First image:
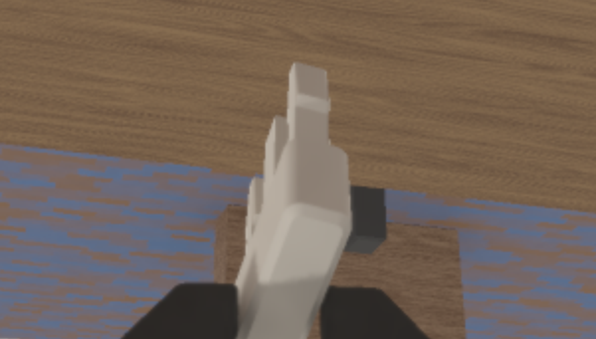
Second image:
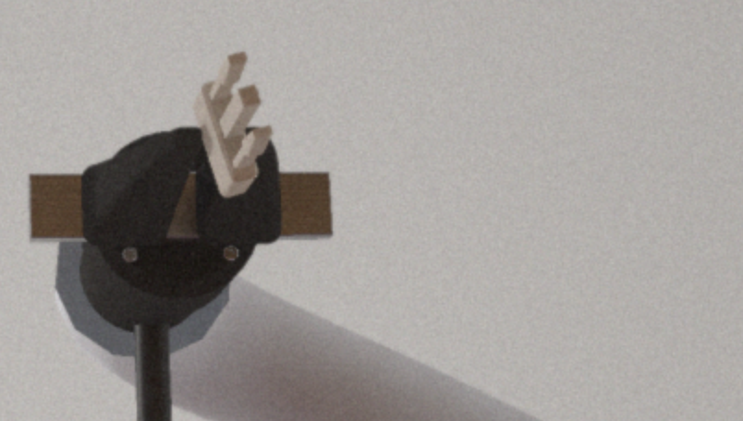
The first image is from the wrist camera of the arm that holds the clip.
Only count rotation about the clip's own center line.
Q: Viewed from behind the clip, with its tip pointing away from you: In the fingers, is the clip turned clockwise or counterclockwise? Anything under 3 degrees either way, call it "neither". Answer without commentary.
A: clockwise
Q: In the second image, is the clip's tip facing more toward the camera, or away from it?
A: toward
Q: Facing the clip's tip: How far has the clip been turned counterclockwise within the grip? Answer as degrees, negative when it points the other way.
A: +16
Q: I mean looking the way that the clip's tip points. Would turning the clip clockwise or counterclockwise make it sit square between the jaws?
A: counterclockwise
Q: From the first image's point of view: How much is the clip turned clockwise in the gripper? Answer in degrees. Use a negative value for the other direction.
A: +16
